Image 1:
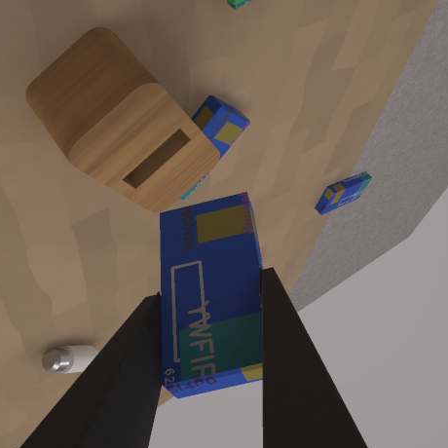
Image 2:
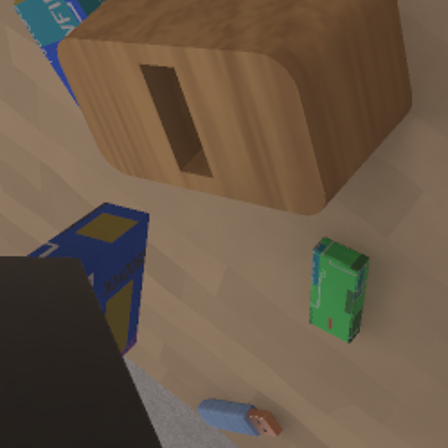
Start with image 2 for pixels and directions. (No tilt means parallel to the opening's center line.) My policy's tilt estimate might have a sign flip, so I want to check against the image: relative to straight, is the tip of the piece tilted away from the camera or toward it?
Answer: The tip is tilted away from the camera.
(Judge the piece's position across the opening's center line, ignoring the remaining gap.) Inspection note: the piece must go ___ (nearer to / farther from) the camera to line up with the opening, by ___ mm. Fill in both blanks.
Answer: Farther from, 11.0 mm
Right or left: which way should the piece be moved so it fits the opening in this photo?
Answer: left
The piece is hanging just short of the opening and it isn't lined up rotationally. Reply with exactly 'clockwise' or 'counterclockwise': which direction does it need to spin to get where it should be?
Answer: counterclockwise
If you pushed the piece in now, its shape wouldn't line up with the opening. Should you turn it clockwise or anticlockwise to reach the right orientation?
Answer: Turn it anticlockwise.
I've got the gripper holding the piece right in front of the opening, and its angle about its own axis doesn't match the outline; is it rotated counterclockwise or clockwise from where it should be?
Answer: It's rotated 12.8° clockwise from where it should be.
